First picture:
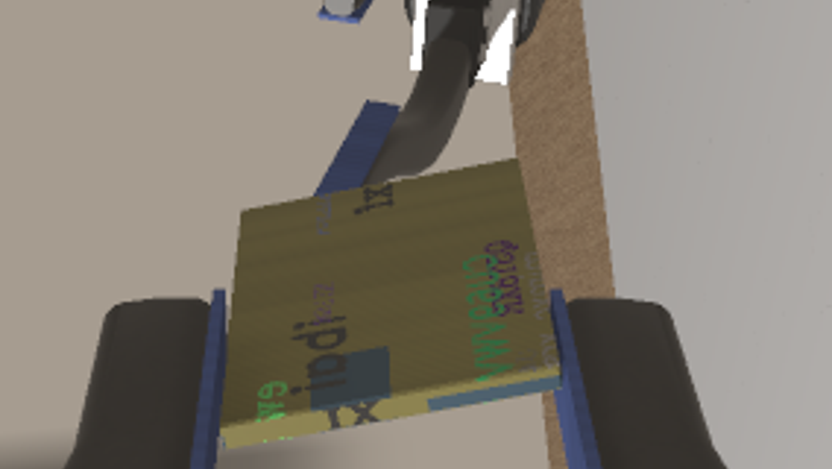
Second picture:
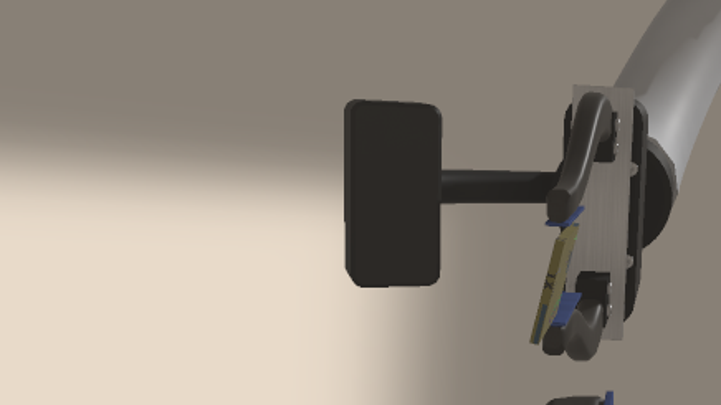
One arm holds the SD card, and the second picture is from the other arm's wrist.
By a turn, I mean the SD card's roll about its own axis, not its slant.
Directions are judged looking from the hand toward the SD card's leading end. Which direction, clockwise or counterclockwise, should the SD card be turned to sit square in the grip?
clockwise
